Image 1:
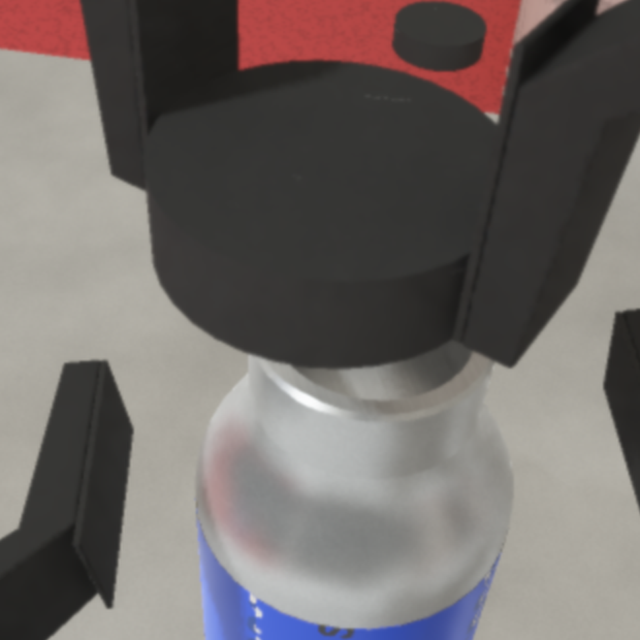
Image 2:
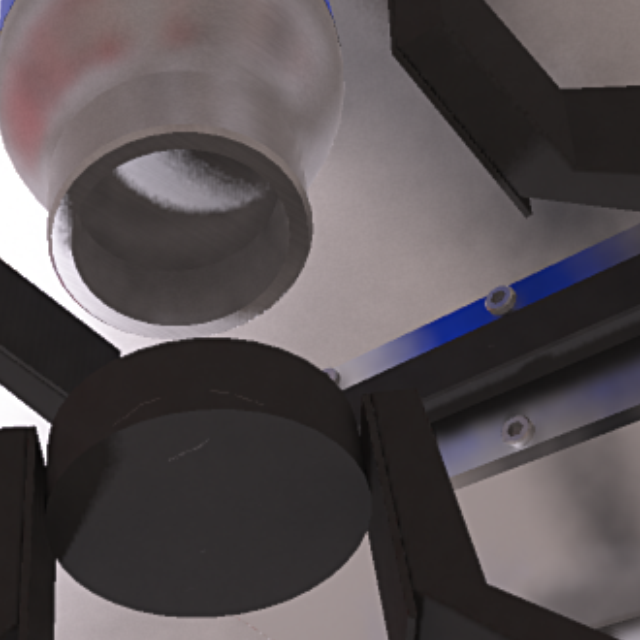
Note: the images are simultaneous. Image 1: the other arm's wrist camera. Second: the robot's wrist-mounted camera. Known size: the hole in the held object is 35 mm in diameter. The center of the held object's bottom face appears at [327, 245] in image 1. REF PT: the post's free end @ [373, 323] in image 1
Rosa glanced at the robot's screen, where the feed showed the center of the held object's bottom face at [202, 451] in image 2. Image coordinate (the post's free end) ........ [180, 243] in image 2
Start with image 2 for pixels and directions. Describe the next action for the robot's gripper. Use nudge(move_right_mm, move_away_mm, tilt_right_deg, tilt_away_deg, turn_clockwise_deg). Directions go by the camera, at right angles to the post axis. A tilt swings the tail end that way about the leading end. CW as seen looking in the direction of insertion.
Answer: nudge(-0.6, -14.1, 0, 0, 0)
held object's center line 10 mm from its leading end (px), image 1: [332, 169]
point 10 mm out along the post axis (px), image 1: [380, 267]
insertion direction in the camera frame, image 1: [-0.06, 0.68, 0.73]
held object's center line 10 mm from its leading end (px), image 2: [207, 513]
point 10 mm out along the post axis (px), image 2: [184, 295]
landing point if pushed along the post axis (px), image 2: [191, 327]
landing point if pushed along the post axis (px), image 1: [317, 386]
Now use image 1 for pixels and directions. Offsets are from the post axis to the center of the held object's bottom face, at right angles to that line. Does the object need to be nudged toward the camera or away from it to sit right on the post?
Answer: Away from it
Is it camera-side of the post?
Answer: Yes.
